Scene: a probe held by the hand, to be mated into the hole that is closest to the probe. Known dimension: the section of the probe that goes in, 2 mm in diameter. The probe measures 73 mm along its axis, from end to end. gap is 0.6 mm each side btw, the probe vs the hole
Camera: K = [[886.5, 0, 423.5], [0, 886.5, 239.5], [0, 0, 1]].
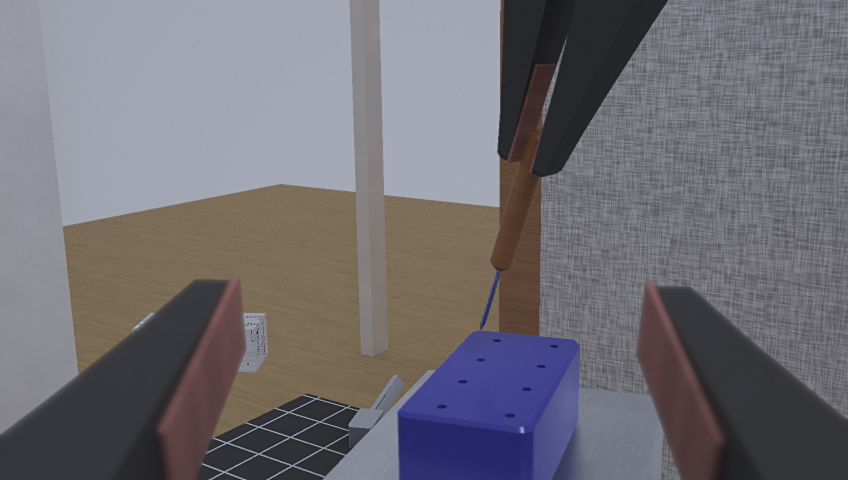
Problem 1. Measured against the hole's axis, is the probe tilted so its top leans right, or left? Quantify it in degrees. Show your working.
Lower end at (480, 329)
50 mm back along its center line: (520, 198)
If it were straight, that would be at (480, 186)
The difference has a component of 39.6 px right
At about 3.06 px/mm, that's 39.6 / 3.06 = 12.9 mm
Its top leans asin(12.9 / 50) = 15° that way, so its lower end points left
Answer: right, 15 deg
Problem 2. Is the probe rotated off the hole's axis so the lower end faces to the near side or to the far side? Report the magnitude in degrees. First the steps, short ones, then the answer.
If it were straight, the probe would be seen about 72° from end-on
It's seen about 62° from end-on
Its top leans 72 - 62 = 10° to the near side, so its lower end points to the far side
Answer: far side, 10 deg
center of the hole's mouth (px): (480, 359)
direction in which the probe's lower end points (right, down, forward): [-0.23, 0.89, 0.40]
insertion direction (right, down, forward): [0.02, 0.98, 0.22]
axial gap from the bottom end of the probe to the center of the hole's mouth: 11.0 mm
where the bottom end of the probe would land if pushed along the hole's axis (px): (480, 360)
